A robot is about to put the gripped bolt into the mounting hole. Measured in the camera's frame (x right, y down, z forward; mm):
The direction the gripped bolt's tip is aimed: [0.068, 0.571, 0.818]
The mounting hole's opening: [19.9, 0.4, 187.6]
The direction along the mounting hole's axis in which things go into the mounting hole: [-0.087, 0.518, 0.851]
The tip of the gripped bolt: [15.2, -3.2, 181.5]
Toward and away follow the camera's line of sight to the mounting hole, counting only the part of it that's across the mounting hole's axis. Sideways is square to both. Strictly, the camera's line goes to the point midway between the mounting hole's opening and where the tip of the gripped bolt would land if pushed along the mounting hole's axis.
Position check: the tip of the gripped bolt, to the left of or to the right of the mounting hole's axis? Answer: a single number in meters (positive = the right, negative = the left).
-0.0050

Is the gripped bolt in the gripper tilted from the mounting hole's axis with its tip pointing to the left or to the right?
Right

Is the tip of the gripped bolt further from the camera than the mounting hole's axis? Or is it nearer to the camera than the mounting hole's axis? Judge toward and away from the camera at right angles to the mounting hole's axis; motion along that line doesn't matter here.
Nearer

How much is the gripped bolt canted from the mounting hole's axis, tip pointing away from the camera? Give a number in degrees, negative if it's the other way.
-1
